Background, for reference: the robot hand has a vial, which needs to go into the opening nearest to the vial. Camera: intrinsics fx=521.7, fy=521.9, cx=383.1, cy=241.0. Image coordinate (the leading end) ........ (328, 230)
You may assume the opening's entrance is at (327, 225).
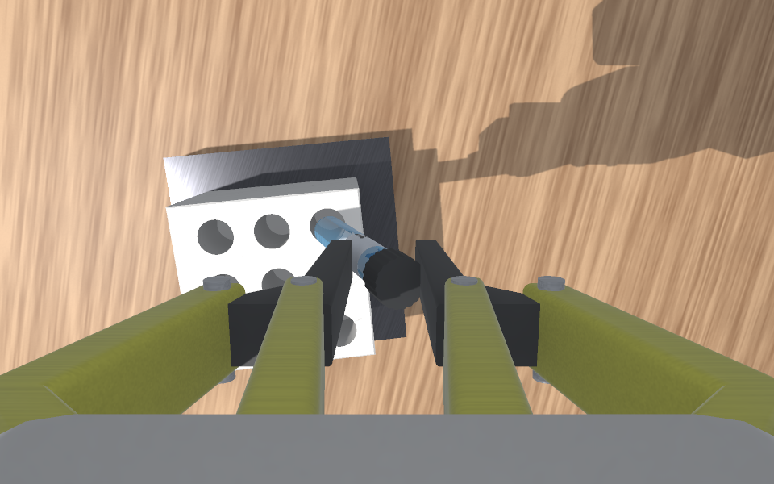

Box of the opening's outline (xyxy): [309, 208, 345, 243]
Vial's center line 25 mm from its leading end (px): (349, 245)
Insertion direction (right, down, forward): [-0.07, -0.19, 0.98]
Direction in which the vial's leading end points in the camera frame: [-0.36, -0.21, 0.91]
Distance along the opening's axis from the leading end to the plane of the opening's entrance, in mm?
Unclear from nearly end-on: about 0 to 20 mm. A side view would settle it.
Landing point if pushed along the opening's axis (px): (329, 227)
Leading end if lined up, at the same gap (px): (327, 228)
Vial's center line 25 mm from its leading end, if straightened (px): (325, 243)
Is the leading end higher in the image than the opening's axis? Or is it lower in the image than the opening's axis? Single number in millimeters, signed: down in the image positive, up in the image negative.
0.5
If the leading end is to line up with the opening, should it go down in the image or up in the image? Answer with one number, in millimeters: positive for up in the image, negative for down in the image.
0.5
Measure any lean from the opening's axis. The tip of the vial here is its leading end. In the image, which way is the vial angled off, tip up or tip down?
Tip up
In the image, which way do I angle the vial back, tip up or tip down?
Tip down
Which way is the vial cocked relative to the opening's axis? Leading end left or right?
Left
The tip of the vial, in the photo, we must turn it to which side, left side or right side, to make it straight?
right
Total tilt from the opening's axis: 17°
